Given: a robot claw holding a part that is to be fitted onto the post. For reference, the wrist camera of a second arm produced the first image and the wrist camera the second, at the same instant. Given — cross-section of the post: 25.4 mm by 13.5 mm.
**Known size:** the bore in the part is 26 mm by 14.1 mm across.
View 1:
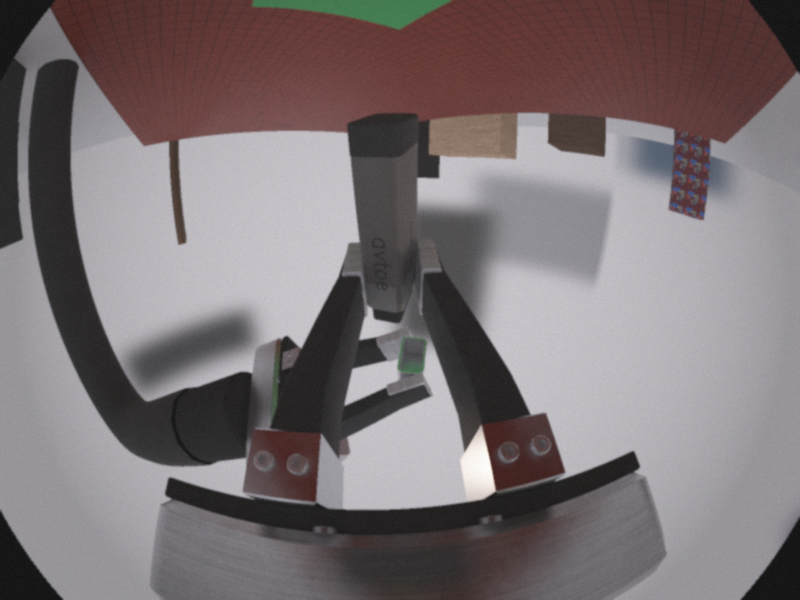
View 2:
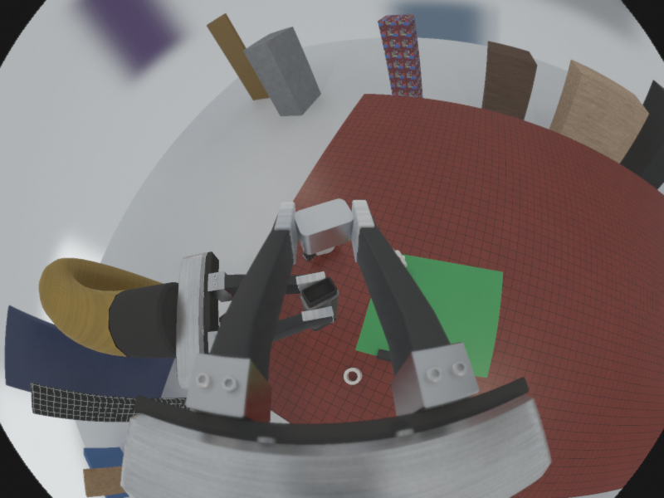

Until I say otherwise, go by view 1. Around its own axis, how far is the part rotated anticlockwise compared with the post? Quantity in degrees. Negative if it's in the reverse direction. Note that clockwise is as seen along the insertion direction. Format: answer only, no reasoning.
-7.5

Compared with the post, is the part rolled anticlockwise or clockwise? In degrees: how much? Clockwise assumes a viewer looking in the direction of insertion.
Clockwise, 7.5°

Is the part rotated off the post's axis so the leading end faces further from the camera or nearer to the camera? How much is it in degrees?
Further, 0.7°

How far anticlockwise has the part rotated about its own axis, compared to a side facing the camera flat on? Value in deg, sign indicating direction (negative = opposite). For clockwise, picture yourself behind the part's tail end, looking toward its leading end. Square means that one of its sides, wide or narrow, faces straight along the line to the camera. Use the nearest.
+5.0

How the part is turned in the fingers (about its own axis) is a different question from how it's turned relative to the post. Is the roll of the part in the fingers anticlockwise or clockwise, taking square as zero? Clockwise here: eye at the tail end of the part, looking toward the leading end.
Anticlockwise

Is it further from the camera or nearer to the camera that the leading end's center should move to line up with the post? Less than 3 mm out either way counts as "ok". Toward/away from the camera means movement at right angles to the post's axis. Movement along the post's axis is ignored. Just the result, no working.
Nearer

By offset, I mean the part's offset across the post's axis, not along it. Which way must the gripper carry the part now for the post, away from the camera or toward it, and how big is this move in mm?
Toward the camera, 7.3 mm.
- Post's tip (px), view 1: x=393, y=303
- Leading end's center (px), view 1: x=412, y=354
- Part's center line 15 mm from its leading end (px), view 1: x=412, y=367
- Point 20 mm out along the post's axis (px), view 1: x=395, y=329
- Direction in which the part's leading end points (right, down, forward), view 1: [-0.01, -0.74, -0.67]
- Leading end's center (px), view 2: x=324, y=236
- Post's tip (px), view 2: x=319, y=290
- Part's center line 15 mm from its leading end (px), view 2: x=323, y=220
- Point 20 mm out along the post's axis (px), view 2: x=318, y=279
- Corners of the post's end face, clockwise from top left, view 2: x=300, y=290, x=329, y=275, x=338, y=289, x=308, y=305
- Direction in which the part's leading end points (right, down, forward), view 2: [-0.01, 0.54, 0.84]
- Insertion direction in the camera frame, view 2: [-0.02, 0.55, 0.84]
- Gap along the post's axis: 53.7 mm
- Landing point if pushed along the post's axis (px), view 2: x=325, y=276
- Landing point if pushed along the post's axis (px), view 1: x=413, y=292

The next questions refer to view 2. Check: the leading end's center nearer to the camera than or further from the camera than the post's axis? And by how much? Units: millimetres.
Further, 11.2 mm
